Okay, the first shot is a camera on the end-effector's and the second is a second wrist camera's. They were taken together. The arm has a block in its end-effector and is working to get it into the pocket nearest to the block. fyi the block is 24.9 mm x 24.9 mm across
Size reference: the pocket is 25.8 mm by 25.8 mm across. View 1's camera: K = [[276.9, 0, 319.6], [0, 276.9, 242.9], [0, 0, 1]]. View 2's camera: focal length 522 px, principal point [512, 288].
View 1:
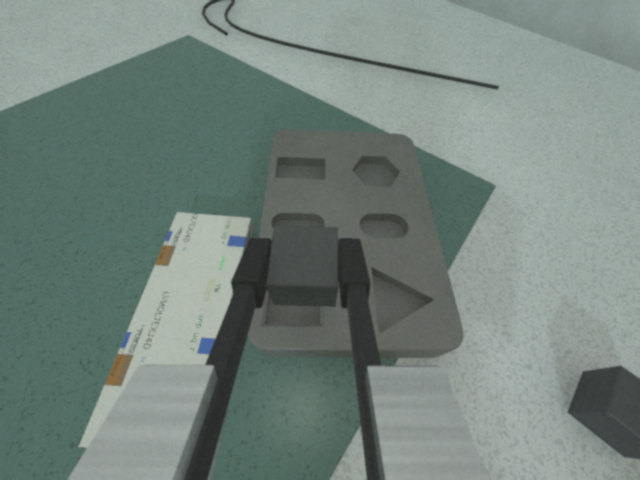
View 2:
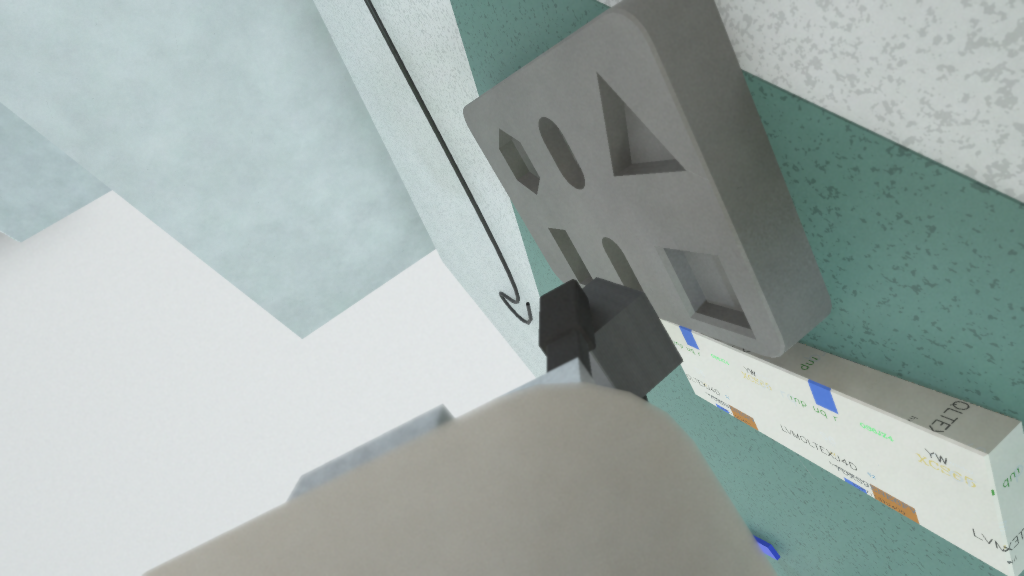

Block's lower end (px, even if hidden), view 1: [306, 277]
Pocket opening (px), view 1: [294, 296]
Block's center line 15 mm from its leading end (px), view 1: [304, 261]
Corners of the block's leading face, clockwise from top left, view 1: [281, 252], [334, 254], [334, 306], [274, 304]
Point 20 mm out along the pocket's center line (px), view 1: [292, 280]
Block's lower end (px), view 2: [638, 316]
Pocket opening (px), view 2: [702, 290]
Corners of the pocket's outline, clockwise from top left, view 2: [659, 250], [715, 259], [750, 333], [691, 315]
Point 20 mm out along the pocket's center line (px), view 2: [652, 329]
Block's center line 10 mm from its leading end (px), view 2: [613, 338]
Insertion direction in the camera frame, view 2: [0.80, -0.57, 0.18]
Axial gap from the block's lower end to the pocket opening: 21.6 mm
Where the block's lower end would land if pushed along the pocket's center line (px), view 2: [693, 274]
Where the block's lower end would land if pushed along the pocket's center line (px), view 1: [306, 296]
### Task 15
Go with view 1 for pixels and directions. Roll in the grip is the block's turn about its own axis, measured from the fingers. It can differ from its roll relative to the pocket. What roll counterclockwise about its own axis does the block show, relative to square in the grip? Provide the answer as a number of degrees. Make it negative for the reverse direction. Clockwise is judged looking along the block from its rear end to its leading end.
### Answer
-2
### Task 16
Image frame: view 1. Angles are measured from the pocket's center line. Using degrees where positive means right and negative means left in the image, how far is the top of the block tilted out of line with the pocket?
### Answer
-3°
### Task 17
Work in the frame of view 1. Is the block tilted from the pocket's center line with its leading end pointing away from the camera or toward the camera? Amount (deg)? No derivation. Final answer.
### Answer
0 degrees
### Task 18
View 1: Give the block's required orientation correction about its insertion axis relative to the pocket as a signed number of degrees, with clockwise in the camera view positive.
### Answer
-2°
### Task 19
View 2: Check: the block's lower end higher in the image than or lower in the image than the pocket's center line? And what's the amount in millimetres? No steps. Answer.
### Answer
Higher, 5.2 mm
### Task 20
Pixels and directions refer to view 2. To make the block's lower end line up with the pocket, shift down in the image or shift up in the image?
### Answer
Down
